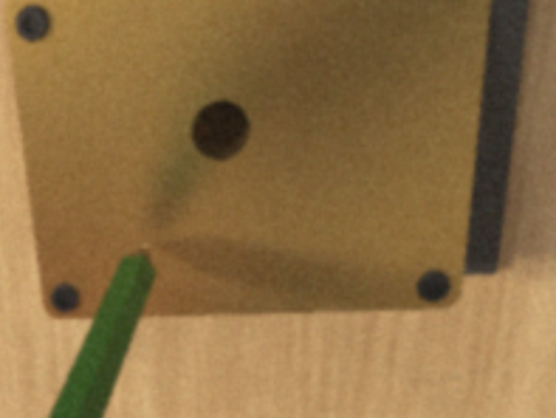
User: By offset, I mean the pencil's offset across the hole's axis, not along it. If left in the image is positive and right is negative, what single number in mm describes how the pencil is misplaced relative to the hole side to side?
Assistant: +5 mm

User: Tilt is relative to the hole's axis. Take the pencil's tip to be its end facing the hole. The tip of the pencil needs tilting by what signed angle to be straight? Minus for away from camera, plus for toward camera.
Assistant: +3°

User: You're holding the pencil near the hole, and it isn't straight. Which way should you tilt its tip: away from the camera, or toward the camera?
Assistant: toward

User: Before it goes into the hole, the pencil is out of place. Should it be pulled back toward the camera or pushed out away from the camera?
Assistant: Pulled back

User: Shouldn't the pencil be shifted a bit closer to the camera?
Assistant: Yes
